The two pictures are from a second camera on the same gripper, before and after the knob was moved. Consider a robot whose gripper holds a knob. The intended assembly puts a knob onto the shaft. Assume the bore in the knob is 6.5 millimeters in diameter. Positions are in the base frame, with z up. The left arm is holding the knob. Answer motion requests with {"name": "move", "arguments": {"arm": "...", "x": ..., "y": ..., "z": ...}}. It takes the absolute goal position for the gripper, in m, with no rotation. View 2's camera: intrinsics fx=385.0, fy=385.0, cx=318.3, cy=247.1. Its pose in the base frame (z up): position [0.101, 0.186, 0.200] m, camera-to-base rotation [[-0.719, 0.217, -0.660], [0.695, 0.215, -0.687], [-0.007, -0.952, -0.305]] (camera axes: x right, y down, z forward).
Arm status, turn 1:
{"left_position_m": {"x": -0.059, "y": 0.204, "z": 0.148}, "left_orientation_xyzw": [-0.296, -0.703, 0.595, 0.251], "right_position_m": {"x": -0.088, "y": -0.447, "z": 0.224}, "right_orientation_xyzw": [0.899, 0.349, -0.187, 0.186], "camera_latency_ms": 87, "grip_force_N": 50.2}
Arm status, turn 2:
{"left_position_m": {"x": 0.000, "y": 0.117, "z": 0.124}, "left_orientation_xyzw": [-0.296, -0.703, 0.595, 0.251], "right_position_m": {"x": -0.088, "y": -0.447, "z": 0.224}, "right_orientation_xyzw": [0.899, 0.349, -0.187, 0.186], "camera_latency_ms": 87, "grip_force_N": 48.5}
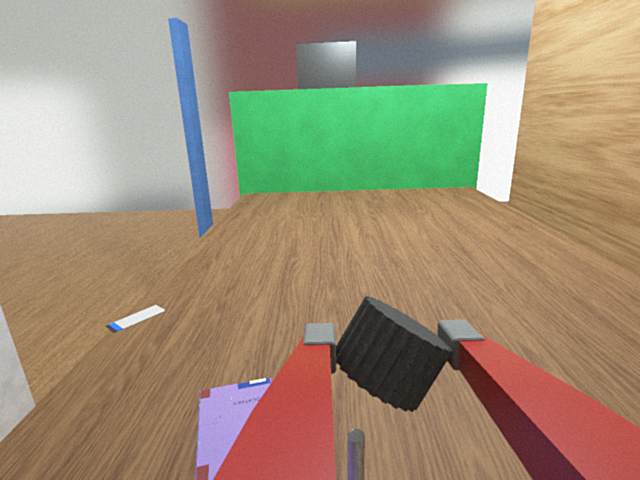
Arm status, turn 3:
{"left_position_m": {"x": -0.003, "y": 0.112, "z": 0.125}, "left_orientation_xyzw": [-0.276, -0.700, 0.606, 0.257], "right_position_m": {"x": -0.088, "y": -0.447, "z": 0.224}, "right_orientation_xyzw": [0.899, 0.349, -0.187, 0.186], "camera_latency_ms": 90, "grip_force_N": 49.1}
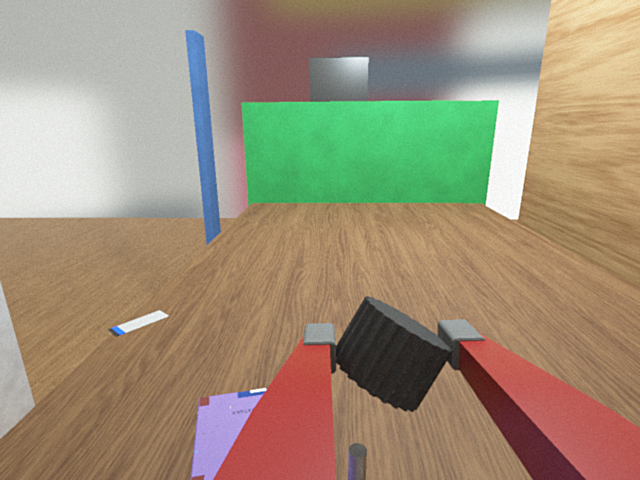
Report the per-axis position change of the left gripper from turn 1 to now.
{"x": 0.056, "y": -0.092, "z": -0.023}

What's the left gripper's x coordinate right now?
-0.003 m
